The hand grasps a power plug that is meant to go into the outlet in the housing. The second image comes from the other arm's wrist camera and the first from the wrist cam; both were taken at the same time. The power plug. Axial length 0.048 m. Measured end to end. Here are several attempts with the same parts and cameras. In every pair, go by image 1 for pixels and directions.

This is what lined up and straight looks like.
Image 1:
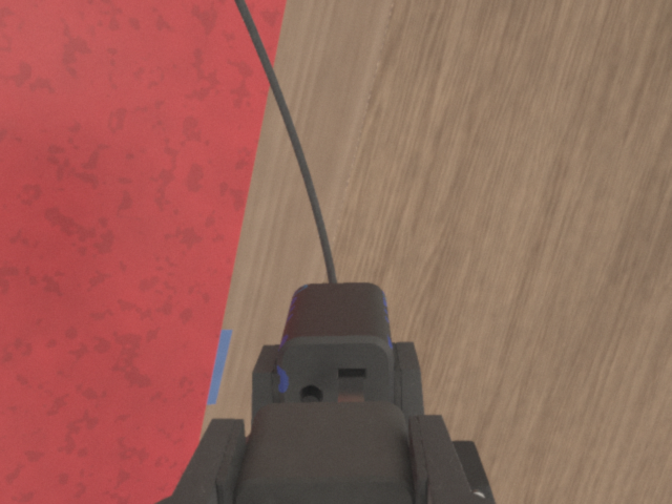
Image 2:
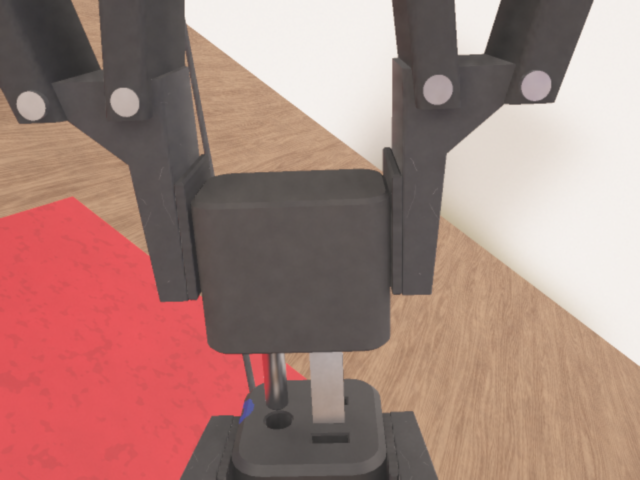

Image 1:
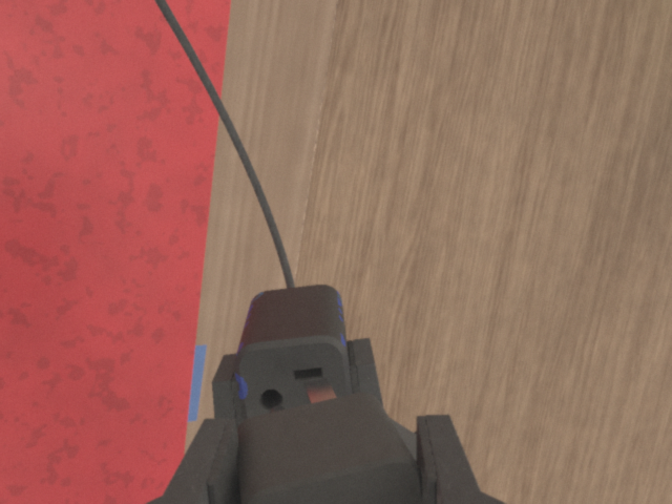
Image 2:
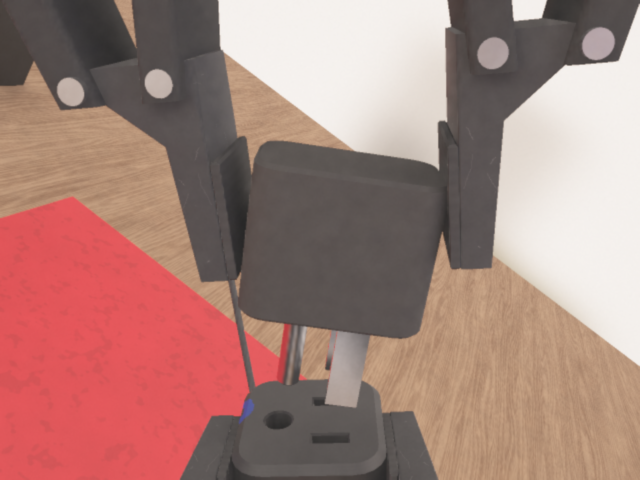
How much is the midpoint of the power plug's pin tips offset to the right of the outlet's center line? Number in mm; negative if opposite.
+2.1

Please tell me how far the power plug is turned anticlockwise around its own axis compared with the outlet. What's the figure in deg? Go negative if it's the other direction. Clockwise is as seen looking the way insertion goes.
+1
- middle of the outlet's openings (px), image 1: (292, 397)
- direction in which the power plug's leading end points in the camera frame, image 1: [-0.21, -0.24, 0.95]

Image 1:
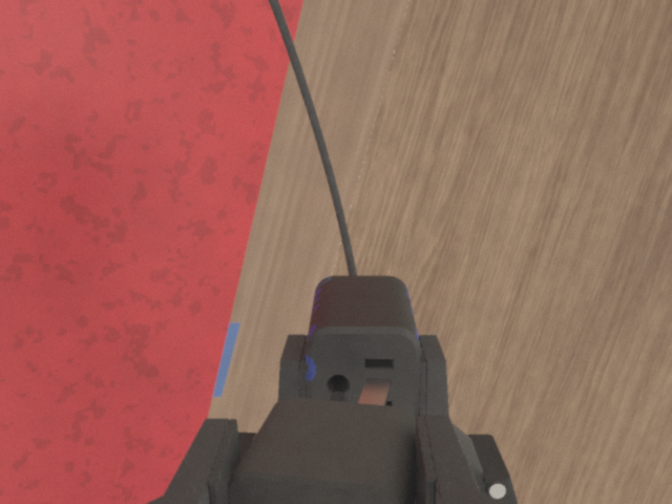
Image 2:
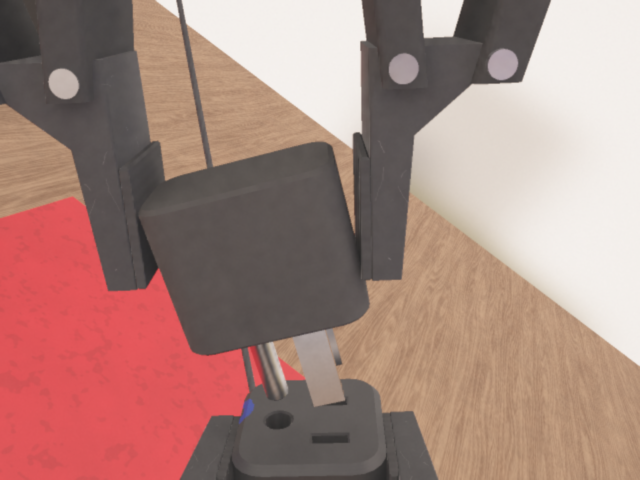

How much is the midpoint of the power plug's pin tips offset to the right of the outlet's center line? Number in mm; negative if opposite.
+0.3

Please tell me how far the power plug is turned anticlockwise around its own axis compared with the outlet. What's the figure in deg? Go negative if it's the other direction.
+2
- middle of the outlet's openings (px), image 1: (359, 385)
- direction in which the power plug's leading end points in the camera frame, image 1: [0.23, -0.31, 0.92]

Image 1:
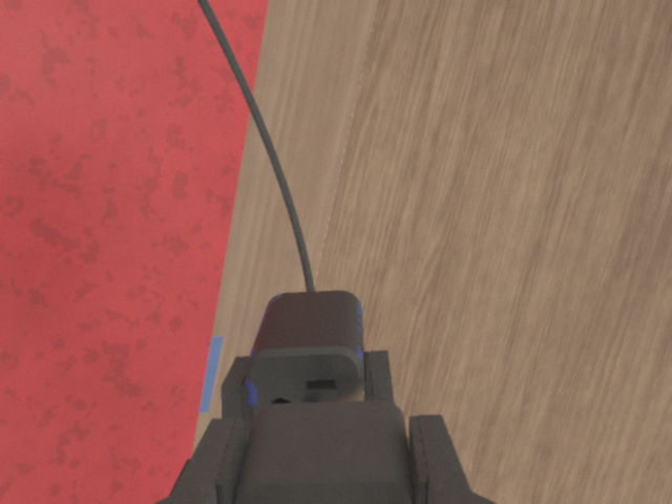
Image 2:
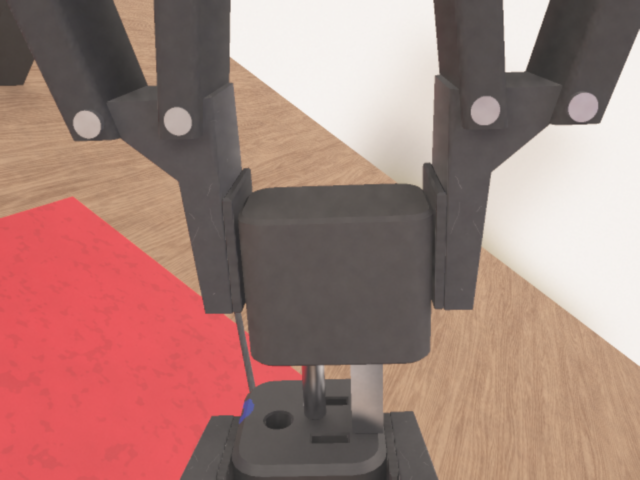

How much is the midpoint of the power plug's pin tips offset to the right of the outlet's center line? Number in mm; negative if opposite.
+7.6

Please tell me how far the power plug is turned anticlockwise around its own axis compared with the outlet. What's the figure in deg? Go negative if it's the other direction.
0
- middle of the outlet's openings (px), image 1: (303, 407)
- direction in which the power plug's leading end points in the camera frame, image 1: [0.03, -0.29, 0.96]

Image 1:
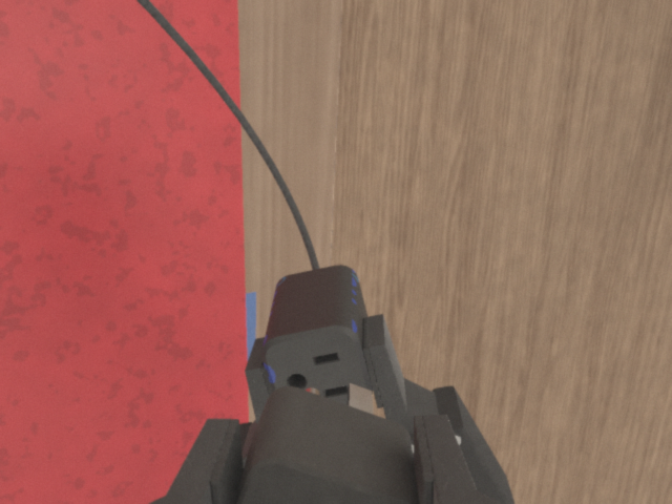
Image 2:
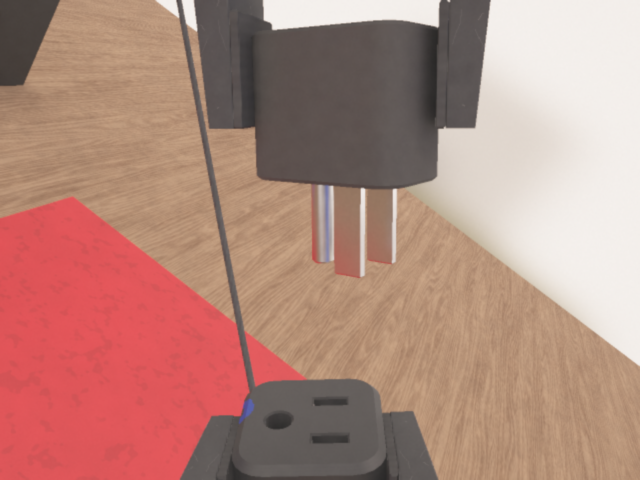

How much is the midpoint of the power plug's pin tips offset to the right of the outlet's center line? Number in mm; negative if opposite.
+5.5

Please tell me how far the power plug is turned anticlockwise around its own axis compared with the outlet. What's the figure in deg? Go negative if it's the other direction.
-34
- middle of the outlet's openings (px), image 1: (315, 378)
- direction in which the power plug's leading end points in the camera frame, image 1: [0.03, -0.29, 0.96]
